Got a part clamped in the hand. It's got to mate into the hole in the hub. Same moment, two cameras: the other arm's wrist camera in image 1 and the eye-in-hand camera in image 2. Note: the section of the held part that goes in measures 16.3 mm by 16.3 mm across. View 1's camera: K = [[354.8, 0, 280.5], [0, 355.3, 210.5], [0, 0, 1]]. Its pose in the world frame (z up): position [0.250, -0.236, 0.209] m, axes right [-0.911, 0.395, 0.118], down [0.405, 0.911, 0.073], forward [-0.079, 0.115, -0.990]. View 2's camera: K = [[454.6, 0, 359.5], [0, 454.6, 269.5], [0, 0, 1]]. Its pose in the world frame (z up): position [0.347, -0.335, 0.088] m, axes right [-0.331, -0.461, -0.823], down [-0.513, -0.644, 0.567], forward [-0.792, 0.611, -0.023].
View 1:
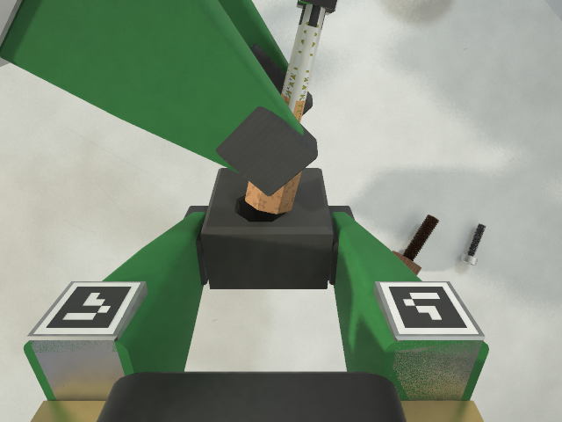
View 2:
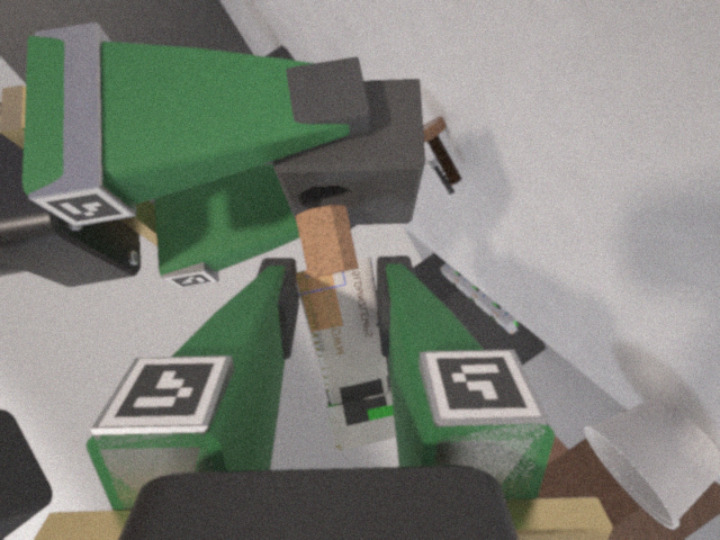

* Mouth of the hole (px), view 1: (261,205)
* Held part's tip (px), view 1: (268,202)
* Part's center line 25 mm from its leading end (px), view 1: (284,133)
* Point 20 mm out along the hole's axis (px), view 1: (259,156)
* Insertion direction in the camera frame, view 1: [0.00, 0.80, 0.60]
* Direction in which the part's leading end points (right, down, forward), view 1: [-0.23, 0.88, 0.43]
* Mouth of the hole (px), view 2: (328,199)
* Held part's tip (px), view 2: (321,212)
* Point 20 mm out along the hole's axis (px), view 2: (328,258)
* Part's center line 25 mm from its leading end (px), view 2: (336,286)
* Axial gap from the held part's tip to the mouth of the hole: 3.3 mm
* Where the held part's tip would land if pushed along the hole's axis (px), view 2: (321,202)
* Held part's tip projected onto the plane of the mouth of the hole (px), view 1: (268,209)
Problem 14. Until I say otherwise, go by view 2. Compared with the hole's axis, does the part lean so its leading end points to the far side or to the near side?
Near side
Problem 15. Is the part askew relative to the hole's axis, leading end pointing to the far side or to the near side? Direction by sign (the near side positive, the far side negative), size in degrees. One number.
12
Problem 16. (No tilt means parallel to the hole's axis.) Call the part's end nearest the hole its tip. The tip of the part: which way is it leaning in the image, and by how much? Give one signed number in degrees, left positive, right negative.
12°
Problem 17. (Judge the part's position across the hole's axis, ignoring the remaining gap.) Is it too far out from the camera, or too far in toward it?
Too far out from the camera, 2.7 mm.
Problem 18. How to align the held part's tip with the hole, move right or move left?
Right
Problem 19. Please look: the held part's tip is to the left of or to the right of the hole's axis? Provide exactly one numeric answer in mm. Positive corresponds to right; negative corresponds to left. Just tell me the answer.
-2.5
